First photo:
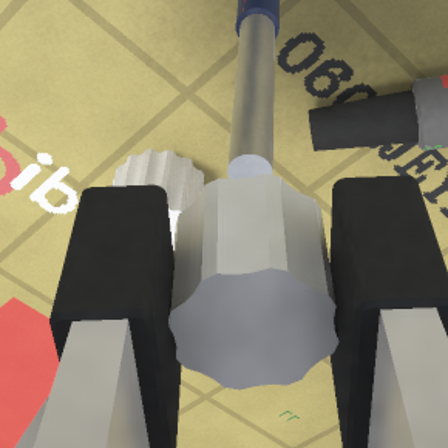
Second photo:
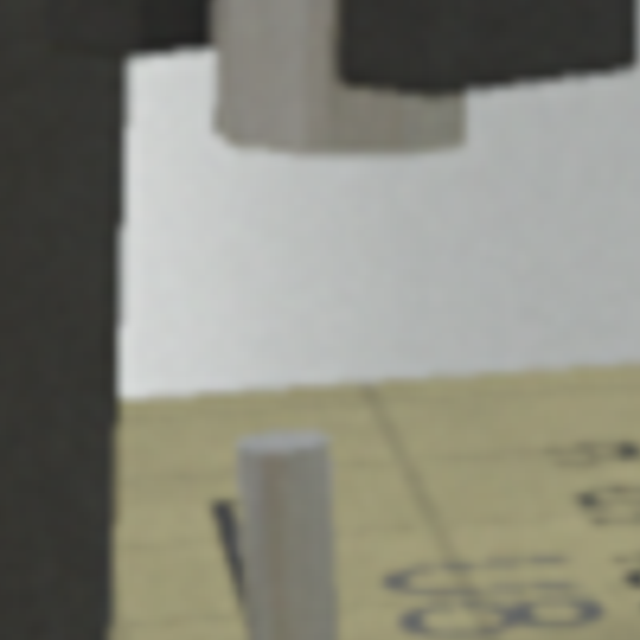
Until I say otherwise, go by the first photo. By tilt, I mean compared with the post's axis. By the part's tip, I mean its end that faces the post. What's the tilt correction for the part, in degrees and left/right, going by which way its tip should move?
3° right
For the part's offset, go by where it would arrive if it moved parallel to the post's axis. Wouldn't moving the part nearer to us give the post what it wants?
No
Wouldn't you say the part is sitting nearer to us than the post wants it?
Yes
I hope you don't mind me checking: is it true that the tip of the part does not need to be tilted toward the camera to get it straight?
No
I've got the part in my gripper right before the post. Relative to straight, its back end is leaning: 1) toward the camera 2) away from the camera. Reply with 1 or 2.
1
